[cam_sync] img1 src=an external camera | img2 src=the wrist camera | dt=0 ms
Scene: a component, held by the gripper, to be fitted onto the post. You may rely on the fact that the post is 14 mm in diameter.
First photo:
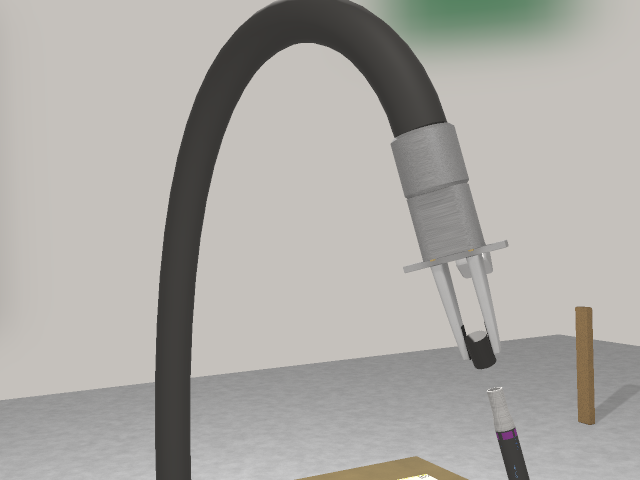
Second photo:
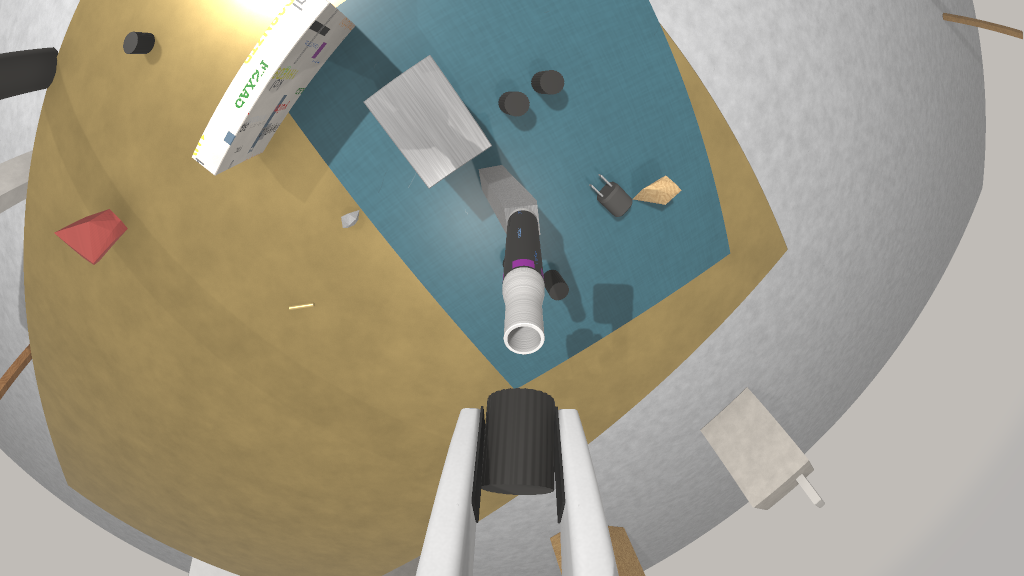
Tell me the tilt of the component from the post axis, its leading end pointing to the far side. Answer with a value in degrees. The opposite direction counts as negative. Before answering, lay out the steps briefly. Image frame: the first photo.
If it were straight, the component would be seen about 80° from end-on
It's seen about 62° from end-on
Its tail end leans 80 - 62 = 18° to the near side, so its leading end points to the far side
Answer: 18
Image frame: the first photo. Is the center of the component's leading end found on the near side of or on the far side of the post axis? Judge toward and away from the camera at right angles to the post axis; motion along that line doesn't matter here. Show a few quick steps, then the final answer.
The first photo: leading end at (485, 362), post at (494, 389)
The second photo: leading end at (521, 401), post at (524, 339)
Let g be the gap along the axis, d the offset away from the first photo's camera, and s the offset to the right in the first photo
s ≈ -1.6 mm
In the first photo it looks 23.4 mm out along the axis: 0.98 g + 0.2 d = 23.4
In the second photo it looks 18.5 mm out along the axis: 0.64 g - 0.76 d - 0.12 s = 18.5
Solving: g = 24.6 mm, d = -3.4 mm
Answer: Near side
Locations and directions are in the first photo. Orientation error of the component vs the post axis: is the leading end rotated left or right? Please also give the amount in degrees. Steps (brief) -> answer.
Leading end at (485, 362)
20 mm back along its center line: (477, 343)
If it were straight, that would be at (479, 340)
The difference has a component of 2.1 px left
At about 1.17 px/mm, that's 2.1 / 1.17 = 1.8 mm
Its tail end leans asin(1.8 / 20) = 5° that way, so its leading end points right
Answer: Right, 5°
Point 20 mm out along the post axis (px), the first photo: (488, 367)
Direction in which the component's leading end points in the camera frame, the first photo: [0.38, 0.89, 0.26]
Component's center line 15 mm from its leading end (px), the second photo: (518, 449)
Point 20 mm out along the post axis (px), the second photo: (524, 381)
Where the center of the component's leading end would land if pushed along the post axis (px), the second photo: (521, 347)
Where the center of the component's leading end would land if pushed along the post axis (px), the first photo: (492, 390)
